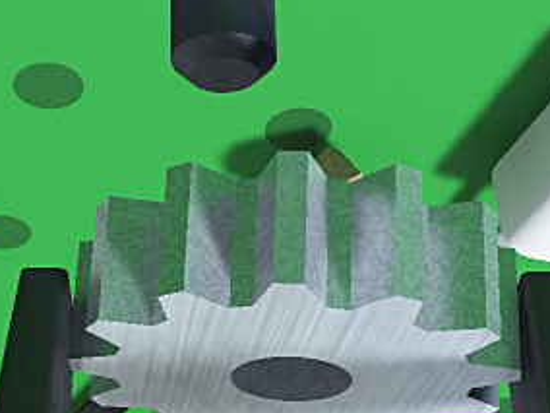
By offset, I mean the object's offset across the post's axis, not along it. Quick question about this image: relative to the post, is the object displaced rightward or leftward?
It's displaced rightward.
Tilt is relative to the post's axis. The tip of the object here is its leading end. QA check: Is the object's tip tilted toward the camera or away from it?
The tip is tilted 5° away from the camera.
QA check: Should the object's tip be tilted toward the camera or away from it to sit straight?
The tip should be tilted 5° toward the camera.
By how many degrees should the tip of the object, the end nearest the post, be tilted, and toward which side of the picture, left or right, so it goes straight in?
4° to the left
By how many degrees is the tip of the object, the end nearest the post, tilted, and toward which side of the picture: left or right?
4° to the right
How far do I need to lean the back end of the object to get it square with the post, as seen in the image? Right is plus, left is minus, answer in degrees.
4°
